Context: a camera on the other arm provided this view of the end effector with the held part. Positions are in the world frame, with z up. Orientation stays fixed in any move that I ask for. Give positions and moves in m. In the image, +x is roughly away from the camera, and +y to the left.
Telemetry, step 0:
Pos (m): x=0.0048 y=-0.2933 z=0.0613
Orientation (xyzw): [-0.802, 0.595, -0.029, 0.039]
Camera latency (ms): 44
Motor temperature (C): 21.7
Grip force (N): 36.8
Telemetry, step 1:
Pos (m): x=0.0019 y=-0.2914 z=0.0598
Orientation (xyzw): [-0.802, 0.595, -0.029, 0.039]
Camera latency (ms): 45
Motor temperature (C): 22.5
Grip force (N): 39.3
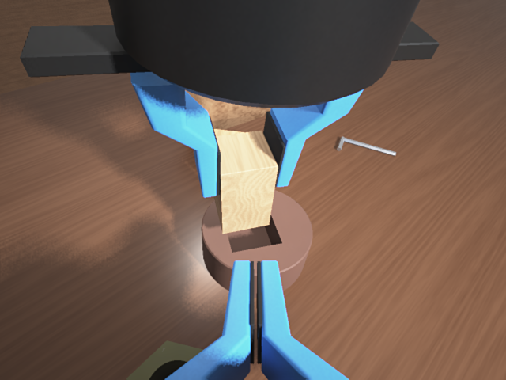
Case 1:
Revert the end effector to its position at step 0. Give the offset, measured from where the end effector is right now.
x=0.0029 y=-0.0019 z=0.0015
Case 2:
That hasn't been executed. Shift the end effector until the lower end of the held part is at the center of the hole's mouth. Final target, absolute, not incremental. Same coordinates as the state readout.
x=-0.0004 y=-0.2975 z=0.0500
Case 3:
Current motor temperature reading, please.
22.5 C
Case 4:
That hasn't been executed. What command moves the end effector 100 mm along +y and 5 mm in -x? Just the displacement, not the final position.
x=-0.0050 y=0.1000 z=0.0000
